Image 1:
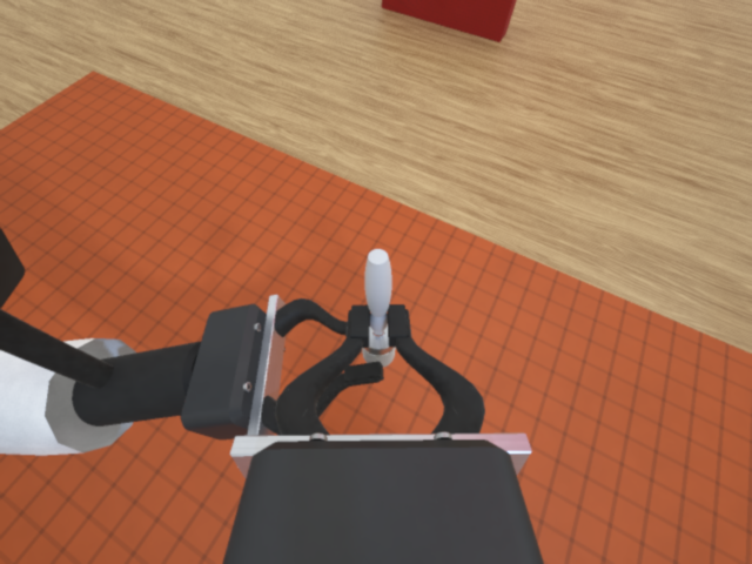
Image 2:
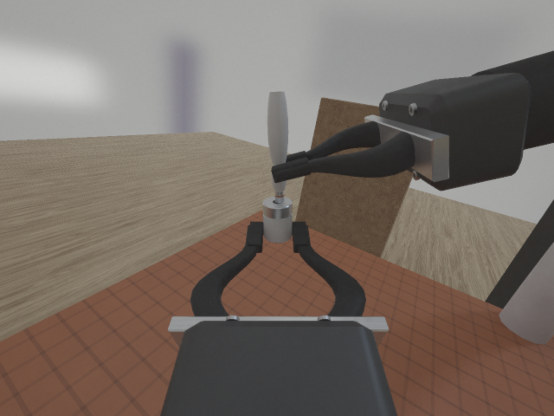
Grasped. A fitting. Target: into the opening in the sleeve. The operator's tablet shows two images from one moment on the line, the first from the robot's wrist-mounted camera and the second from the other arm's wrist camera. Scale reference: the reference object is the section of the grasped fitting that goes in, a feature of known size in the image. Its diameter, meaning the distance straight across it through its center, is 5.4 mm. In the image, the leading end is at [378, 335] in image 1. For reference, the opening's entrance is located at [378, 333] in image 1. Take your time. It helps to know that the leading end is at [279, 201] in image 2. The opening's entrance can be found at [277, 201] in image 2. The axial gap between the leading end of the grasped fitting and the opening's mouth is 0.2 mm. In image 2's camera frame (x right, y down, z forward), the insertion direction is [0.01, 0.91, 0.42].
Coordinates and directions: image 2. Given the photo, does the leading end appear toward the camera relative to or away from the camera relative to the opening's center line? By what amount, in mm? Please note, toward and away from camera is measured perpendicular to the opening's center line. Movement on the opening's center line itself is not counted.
0.0 mm

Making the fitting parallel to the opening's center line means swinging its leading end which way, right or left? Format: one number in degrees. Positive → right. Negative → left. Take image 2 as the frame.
-1
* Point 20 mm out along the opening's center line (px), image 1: [378, 312]
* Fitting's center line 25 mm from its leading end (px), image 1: [378, 307]
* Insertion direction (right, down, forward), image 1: [0.01, 0.60, 0.80]
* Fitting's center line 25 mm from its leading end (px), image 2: [278, 159]
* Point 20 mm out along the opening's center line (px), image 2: [277, 168]
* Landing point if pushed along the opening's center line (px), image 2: [279, 201]
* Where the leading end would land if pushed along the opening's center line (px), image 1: [378, 335]
